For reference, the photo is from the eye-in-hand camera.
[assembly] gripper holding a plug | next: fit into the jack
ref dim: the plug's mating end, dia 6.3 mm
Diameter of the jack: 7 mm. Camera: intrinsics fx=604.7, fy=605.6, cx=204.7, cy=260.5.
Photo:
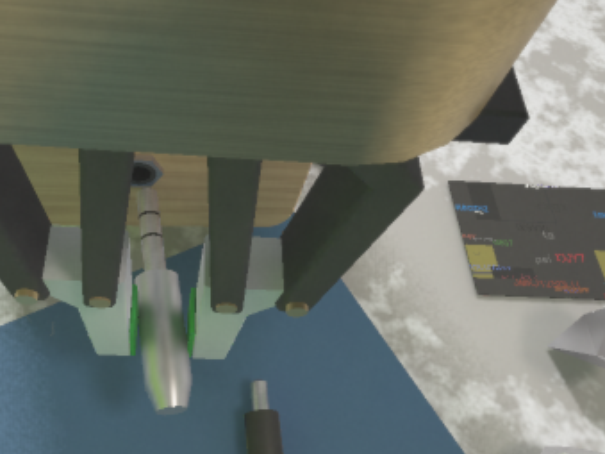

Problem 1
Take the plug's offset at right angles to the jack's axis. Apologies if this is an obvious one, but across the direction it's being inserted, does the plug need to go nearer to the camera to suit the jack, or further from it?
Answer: nearer
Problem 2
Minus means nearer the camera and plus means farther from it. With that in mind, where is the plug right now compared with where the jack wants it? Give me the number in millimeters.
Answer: +5.3 mm
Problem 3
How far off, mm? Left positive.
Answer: -2.2 mm
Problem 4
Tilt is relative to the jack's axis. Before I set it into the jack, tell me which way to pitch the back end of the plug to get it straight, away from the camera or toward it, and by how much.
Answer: Toward the camera by 2°
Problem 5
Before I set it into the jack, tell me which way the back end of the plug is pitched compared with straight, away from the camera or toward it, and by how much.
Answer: Away from the camera by 2°
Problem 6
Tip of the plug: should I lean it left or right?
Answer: Right.
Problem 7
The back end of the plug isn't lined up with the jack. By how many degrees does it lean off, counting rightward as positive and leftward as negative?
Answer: +5°
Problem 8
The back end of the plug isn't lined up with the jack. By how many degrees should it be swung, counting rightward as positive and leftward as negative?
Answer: -5°
